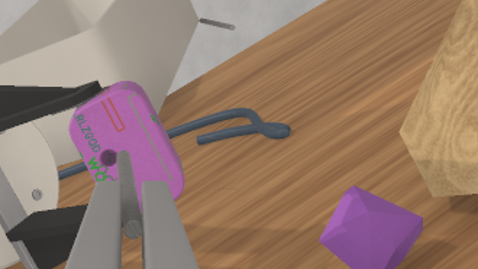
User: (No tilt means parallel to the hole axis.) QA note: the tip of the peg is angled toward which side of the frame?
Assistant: Left

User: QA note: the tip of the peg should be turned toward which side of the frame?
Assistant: Right

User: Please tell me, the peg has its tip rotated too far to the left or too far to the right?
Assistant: Too far to the left.

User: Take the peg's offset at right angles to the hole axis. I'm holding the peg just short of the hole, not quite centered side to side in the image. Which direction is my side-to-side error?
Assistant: Rightward.

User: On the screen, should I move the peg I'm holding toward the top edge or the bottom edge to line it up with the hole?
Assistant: bottom

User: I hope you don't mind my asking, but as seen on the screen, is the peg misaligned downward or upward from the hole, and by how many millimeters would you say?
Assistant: Upward, 4 mm
